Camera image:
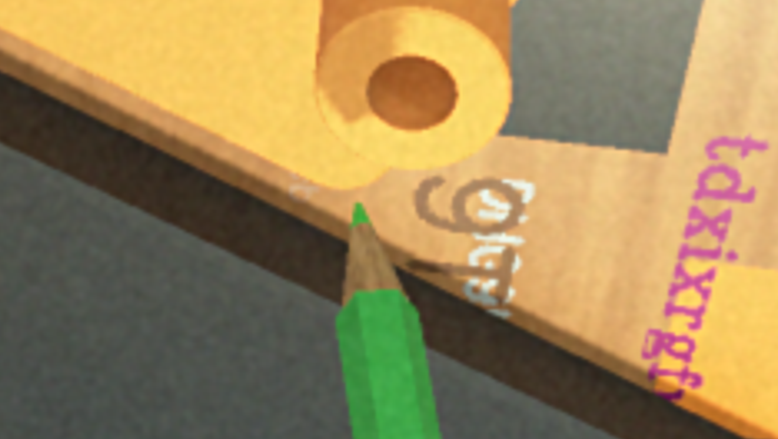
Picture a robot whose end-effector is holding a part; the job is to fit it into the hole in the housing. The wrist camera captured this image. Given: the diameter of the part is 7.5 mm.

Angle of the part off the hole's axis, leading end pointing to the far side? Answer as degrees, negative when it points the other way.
-5

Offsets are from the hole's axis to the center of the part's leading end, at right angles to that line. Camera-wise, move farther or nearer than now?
Nearer

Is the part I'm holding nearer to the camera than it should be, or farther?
It's farther than it should be.

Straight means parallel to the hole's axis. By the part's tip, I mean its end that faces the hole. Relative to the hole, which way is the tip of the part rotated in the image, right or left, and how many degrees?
Left, 9 degrees

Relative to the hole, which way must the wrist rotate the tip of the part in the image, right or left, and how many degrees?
Right, 9 degrees

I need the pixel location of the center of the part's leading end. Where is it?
[358, 204]

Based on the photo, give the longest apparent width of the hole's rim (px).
92

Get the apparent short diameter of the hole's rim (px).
76

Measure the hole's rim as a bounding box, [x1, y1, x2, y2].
[366, 55, 457, 131]

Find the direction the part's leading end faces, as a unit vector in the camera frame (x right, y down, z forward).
[-0.16, -0.82, 0.55]

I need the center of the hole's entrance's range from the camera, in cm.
22.3 cm

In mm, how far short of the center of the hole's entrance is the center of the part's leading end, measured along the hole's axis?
8.2 mm

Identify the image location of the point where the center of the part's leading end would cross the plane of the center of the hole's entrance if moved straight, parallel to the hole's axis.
[361, 149]
